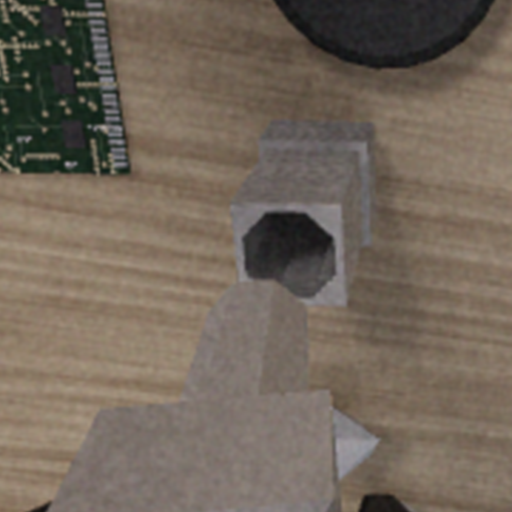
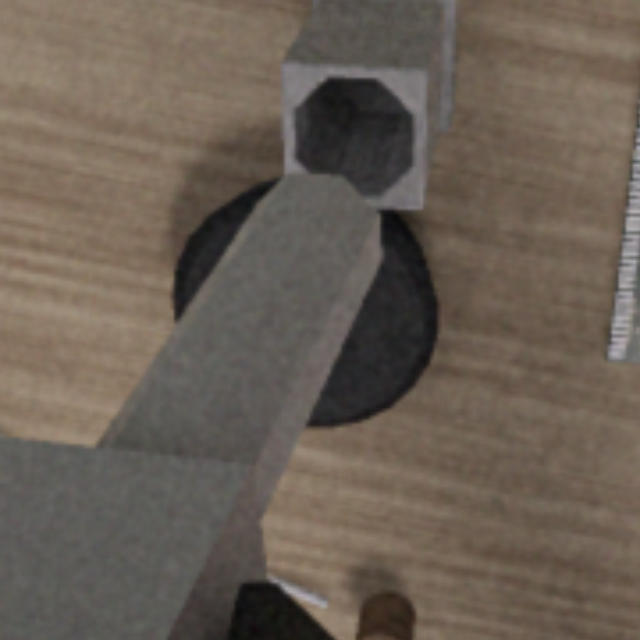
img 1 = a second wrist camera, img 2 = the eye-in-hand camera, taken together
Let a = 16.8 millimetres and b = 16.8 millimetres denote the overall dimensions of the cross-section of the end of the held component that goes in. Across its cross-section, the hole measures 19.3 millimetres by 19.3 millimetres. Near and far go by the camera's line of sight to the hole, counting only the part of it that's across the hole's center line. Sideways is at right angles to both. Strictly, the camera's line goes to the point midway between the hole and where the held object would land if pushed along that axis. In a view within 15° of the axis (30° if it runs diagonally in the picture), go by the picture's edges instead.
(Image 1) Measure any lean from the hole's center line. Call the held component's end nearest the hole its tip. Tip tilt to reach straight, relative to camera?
8.1° toward the camera.

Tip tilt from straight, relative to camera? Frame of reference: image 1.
8.1° away from the camera.

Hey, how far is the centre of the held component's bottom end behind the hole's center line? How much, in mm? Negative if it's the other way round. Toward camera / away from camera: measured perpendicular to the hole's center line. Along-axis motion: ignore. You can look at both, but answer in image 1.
-0.2
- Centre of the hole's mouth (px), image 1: [289, 256]
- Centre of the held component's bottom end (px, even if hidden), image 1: [260, 324]
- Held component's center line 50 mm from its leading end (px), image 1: [240, 441]
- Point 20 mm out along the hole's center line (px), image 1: [274, 292]
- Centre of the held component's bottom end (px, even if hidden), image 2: [322, 228]
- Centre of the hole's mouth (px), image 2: [353, 139]
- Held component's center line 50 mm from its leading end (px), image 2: [195, 453]
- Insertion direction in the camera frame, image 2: [0.06, -0.55, 0.83]
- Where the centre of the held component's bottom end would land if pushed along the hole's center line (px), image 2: [354, 140]
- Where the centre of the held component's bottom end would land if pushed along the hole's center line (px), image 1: [289, 255]

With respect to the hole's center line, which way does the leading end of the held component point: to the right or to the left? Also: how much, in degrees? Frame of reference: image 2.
Right, 4.9°

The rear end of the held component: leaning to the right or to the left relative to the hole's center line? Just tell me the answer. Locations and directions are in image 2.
Left
